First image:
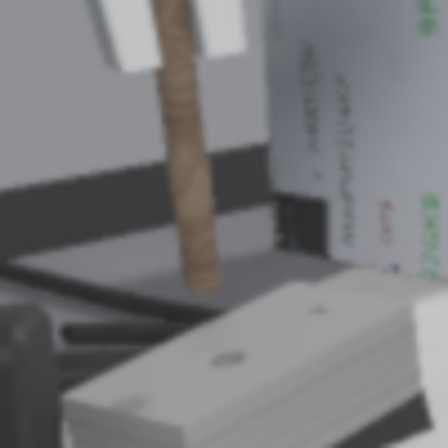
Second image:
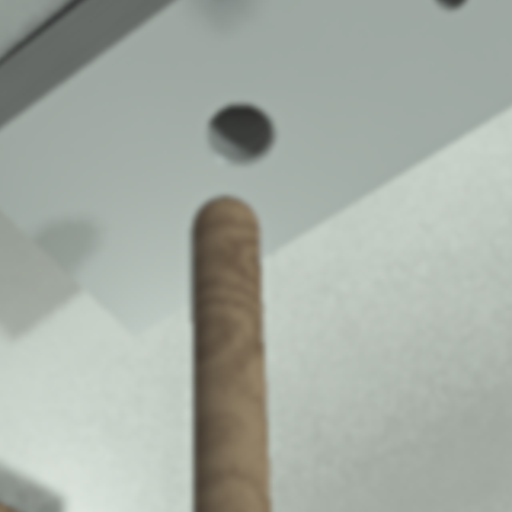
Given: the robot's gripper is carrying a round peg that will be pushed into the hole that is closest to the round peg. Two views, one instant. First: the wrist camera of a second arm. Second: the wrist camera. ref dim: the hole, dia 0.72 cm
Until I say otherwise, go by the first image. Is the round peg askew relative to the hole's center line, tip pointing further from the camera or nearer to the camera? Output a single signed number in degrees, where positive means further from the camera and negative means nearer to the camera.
20
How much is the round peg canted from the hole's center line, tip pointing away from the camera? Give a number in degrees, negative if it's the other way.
20
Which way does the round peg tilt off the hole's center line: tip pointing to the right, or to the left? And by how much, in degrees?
Left, 2°
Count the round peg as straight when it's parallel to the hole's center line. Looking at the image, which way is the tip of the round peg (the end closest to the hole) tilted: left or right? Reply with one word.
left
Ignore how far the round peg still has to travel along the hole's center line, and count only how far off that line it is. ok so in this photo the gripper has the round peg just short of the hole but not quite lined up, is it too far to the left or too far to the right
too far to the left
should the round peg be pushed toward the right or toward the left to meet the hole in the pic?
toward the right
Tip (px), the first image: (203, 290)
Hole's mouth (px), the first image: (225, 358)
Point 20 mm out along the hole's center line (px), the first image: (208, 254)
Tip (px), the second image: (224, 203)
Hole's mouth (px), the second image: (239, 134)
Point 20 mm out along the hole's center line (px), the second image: (247, 241)
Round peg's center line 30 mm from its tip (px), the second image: (231, 482)
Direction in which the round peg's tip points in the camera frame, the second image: [-0.02, -0.87, 0.50]
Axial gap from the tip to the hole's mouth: 13.4 mm
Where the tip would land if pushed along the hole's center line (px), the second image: (221, 134)
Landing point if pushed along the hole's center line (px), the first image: (215, 359)
